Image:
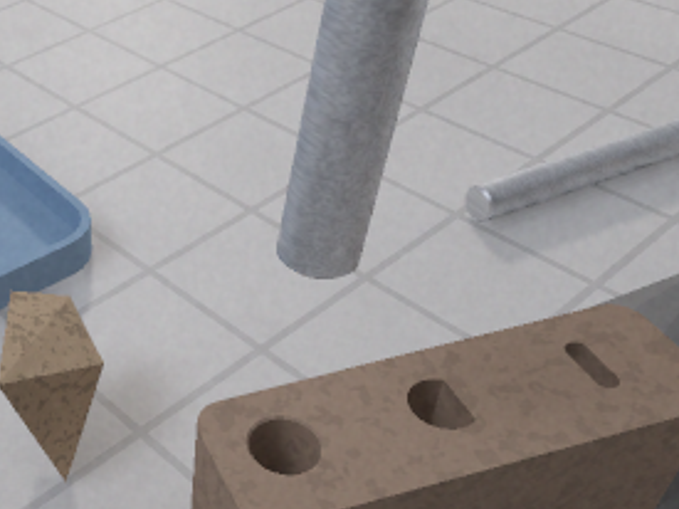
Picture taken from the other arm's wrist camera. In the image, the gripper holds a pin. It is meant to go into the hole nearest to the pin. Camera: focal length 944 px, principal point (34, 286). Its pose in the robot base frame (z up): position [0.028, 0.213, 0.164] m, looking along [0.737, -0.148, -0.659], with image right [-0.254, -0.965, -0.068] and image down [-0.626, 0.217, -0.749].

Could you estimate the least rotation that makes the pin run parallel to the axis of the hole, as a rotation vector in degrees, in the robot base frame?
[-5, -3, 0]
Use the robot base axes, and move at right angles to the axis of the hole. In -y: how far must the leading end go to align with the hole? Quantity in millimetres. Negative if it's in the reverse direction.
0
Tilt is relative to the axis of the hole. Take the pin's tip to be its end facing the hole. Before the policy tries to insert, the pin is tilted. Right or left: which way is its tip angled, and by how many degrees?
Left, 3 degrees
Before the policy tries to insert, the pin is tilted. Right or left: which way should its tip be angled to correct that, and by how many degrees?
Right, 3 degrees
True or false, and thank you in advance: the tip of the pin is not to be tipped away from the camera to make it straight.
False
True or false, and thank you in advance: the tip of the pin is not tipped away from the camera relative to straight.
True
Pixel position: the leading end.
(316, 258)
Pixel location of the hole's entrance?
(285, 444)
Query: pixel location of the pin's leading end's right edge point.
(352, 265)
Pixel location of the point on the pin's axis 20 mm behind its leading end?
(350, 111)
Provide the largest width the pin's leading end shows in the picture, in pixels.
73
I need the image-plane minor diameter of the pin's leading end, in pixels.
39
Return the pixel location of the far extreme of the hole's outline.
(289, 418)
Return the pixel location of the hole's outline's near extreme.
(280, 472)
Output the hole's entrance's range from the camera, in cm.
14.7 cm
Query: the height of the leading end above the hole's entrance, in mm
36
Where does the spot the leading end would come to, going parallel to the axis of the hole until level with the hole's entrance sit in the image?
(285, 444)
